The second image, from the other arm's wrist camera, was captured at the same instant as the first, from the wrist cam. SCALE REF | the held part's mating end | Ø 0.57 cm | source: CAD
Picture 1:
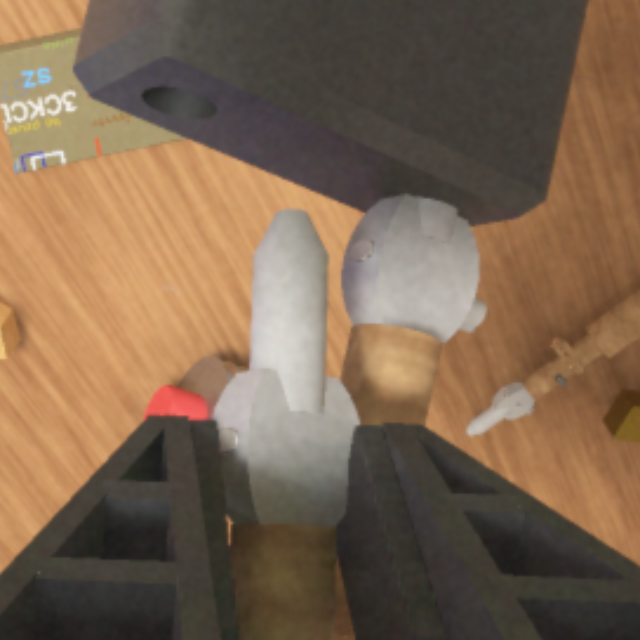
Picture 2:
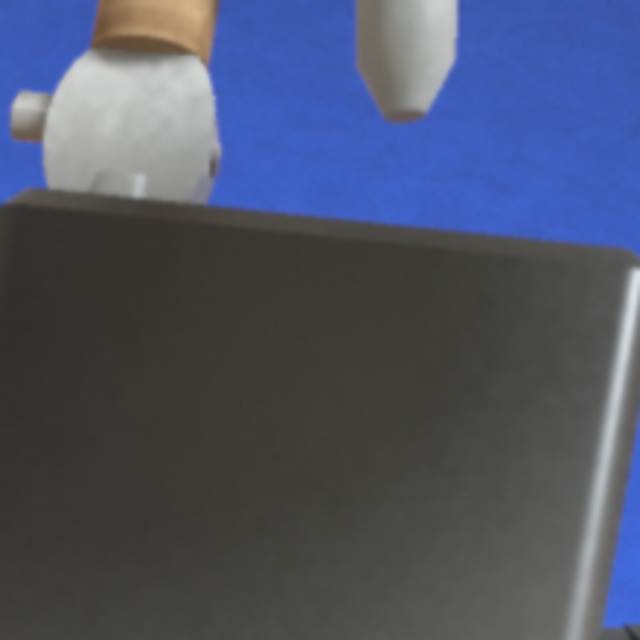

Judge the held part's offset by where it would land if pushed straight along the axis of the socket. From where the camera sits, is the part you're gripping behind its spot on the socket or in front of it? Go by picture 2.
In front
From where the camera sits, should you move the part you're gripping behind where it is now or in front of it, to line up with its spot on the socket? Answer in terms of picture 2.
Behind
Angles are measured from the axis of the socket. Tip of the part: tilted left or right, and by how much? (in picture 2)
Right by 9°
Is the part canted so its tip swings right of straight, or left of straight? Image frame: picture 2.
Right
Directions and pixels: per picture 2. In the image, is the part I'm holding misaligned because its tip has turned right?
Yes
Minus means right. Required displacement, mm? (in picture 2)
-8.5 mm
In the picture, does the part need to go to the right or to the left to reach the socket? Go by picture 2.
It needs to go to the right.
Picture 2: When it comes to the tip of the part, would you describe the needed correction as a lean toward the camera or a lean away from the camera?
Toward
